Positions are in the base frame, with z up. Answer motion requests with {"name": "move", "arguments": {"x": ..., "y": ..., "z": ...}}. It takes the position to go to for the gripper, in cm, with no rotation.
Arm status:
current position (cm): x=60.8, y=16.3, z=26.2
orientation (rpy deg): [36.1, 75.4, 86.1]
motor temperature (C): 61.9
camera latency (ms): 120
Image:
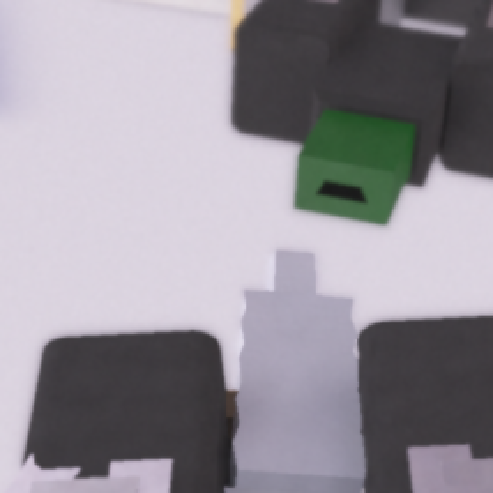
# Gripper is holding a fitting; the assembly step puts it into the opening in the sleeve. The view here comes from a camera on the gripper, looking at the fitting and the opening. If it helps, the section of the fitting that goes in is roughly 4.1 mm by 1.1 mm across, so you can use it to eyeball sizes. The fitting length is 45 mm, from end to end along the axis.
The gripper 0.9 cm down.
{"name": "move", "arguments": {"x": 60.8, "y": 16.3, "z": 25.3}}
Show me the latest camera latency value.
120 ms
